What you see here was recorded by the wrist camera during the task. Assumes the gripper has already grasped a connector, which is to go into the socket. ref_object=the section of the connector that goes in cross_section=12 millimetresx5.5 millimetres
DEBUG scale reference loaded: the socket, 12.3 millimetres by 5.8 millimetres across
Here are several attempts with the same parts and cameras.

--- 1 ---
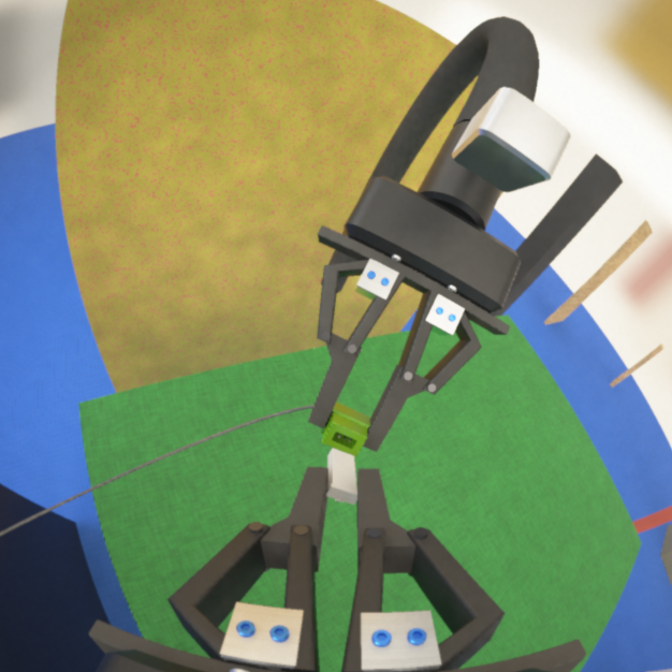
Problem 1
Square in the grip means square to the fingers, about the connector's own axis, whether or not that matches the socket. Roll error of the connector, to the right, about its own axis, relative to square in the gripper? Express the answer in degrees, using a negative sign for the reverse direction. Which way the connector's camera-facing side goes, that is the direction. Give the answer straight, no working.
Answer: 25.5
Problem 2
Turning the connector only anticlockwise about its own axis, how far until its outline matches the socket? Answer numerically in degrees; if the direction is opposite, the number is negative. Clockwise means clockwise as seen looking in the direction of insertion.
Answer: 0.6
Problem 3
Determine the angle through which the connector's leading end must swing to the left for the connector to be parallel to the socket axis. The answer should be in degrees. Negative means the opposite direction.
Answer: -4.7
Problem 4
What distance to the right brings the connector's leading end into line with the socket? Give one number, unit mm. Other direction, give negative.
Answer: 0.9
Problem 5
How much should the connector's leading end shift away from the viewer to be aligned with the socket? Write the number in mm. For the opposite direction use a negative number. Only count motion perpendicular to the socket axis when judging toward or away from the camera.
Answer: -3.2
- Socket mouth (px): [344, 440]

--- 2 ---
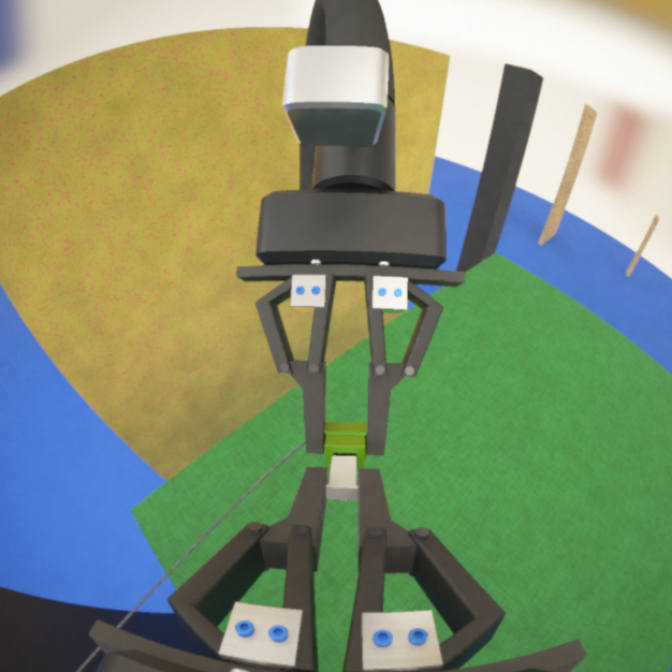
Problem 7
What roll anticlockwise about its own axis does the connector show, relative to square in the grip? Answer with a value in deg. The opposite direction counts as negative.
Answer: 0.0
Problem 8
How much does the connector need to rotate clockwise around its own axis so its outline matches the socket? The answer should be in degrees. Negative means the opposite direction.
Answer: 0.0
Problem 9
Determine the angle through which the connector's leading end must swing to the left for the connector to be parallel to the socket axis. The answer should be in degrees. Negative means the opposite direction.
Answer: 0.0
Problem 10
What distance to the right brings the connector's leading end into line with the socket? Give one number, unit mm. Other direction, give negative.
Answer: 0.0
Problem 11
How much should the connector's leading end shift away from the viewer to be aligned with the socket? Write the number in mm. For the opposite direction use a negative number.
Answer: 0.0
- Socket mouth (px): [344, 457]

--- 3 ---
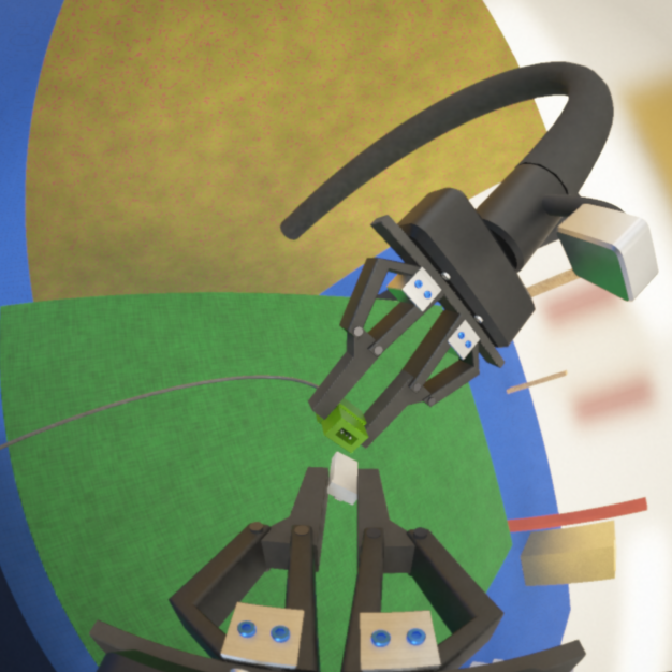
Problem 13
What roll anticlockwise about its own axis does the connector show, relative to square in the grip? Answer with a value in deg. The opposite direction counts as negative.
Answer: -29.6
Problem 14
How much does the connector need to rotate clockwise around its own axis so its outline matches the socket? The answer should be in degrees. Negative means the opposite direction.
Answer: 13.5
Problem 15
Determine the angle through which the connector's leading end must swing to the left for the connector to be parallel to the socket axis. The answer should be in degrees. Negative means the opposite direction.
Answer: 9.4
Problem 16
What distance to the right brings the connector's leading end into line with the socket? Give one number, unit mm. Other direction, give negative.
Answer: 4.6
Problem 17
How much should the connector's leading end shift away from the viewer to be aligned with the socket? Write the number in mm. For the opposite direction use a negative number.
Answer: -4.1
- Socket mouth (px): [346, 436]
